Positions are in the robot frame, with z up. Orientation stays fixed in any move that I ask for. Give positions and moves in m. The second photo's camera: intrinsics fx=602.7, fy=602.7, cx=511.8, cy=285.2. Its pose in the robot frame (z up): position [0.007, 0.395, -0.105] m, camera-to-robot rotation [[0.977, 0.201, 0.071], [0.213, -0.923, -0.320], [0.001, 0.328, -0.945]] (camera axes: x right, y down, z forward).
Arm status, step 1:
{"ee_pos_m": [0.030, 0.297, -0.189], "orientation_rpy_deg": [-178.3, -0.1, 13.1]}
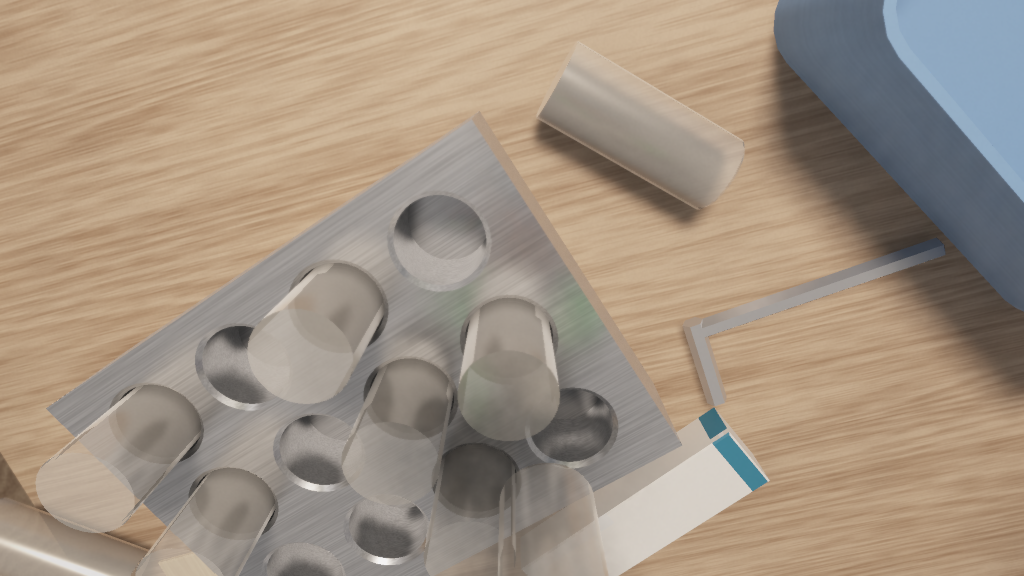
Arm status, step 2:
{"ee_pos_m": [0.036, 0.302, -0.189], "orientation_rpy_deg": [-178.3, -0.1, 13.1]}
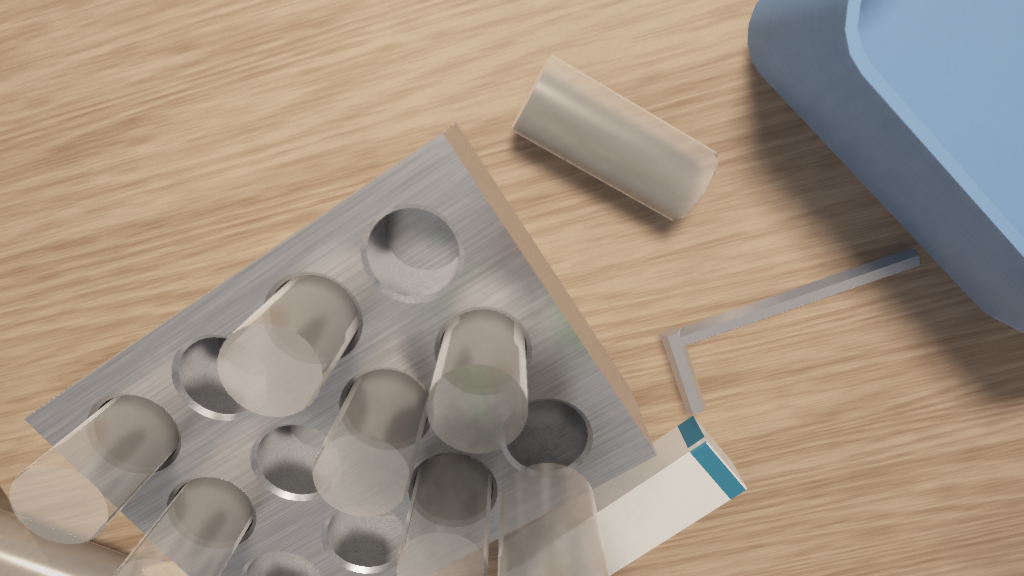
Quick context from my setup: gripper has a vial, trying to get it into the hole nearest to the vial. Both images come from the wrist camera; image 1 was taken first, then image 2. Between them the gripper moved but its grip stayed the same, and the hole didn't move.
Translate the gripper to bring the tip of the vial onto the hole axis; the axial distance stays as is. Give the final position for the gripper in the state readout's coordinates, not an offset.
[0.038, 0.301, -0.189]
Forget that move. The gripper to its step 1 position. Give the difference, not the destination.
[-0.006, -0.005, 0.000]
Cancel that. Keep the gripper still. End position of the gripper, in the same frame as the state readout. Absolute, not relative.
[0.036, 0.302, -0.189]
